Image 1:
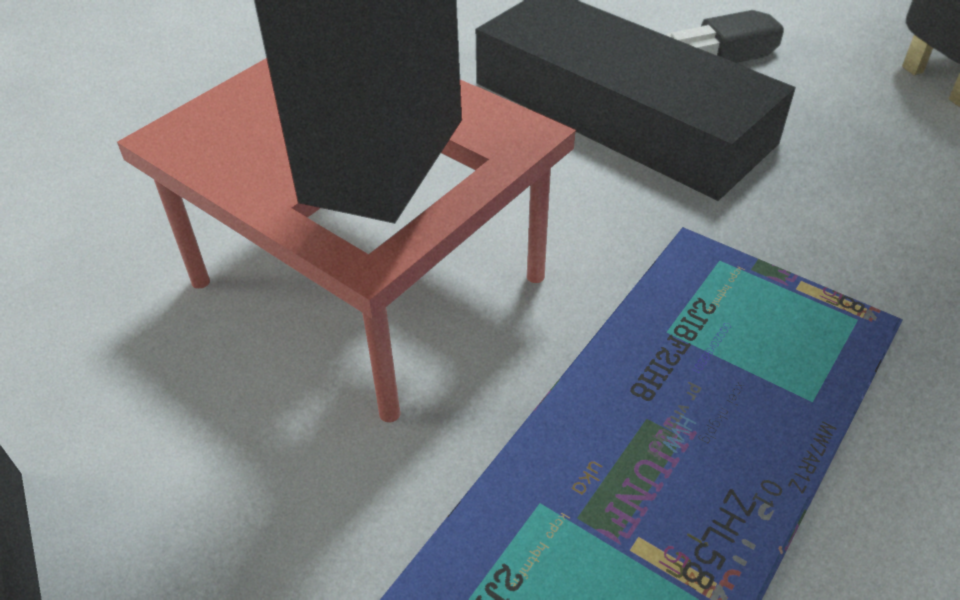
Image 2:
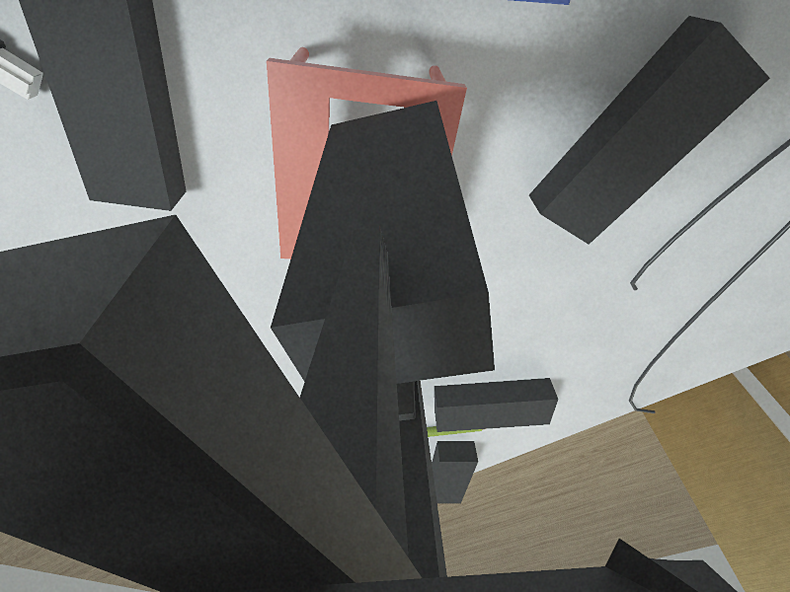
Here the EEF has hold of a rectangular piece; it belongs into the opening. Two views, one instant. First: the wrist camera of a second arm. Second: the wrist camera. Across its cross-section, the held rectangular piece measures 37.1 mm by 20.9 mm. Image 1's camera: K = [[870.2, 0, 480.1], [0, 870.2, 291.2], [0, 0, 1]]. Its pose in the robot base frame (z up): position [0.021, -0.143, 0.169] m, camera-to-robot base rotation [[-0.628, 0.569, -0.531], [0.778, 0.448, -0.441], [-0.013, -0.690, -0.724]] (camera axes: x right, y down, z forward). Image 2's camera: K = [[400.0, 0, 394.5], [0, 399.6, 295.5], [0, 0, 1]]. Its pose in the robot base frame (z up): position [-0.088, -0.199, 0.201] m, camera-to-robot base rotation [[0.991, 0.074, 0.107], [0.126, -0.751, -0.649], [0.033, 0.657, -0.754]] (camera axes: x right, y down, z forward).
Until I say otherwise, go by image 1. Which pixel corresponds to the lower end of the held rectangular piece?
(384, 159)
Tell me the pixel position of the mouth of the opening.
(393, 182)
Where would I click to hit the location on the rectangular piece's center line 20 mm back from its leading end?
(373, 74)
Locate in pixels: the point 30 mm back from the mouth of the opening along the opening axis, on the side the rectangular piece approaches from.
(379, 61)
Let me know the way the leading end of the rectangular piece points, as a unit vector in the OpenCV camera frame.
[0.02, 0.71, 0.70]
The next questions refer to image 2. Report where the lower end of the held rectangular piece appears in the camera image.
(389, 142)
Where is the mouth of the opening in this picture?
(380, 136)
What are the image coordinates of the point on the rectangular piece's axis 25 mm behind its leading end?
(389, 173)
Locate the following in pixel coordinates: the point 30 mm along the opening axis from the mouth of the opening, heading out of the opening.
(380, 170)
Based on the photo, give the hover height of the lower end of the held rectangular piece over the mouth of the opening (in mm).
9.1
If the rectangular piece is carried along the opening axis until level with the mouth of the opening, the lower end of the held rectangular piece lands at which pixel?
(389, 133)
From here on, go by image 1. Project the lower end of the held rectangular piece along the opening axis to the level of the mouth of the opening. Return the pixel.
(388, 193)
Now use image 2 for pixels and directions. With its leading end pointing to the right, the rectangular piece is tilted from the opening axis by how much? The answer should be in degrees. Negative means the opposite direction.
1
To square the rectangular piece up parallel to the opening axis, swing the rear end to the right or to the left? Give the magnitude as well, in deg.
1° right
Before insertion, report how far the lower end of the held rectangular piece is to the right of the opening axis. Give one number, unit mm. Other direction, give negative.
3.4
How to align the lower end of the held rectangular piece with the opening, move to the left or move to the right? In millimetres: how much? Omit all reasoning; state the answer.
3.4 mm left
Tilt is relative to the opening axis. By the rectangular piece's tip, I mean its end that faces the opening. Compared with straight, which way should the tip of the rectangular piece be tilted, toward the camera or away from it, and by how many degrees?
Away from the camera, 2°
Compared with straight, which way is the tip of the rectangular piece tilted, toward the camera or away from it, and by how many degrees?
Toward the camera, 2°
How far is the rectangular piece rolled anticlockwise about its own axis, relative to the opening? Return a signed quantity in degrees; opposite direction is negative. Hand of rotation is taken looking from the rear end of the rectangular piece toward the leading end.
20
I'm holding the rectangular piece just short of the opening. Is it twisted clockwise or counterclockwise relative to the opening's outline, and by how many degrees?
Counterclockwise, 20 degrees.
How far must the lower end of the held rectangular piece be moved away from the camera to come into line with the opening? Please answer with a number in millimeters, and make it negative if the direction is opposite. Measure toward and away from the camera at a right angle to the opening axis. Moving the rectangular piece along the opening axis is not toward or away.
1.1
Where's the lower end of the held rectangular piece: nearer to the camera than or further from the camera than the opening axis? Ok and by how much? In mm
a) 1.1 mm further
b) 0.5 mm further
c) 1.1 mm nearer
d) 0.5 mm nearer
c
